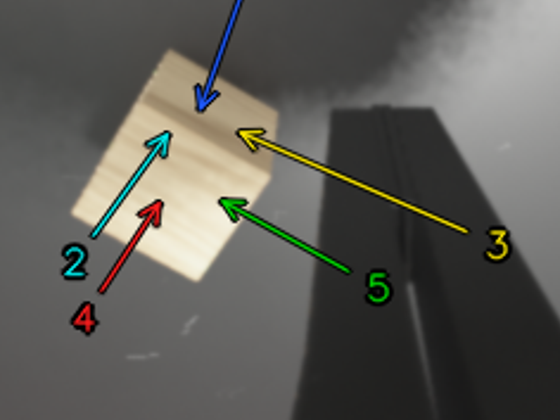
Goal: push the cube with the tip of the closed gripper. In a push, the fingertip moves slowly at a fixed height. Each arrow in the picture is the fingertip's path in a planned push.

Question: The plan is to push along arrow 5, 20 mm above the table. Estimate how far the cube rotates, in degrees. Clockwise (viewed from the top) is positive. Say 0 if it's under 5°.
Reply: 0
